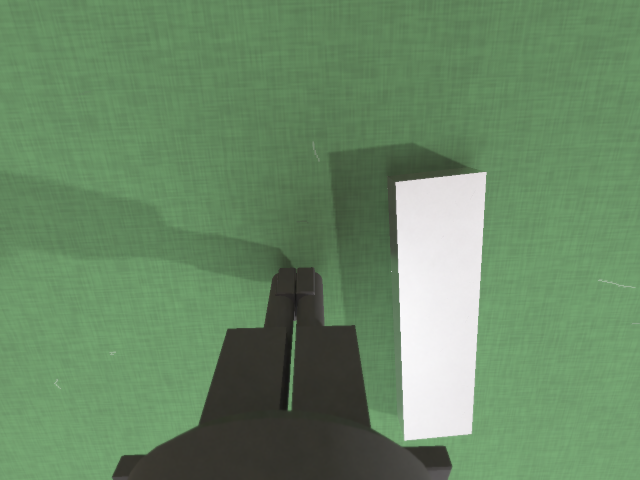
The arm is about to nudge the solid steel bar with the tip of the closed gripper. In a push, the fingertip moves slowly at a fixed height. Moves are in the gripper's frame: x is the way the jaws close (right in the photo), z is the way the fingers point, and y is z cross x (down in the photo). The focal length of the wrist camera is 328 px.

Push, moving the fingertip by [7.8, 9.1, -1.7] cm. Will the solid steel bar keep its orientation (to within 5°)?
No.
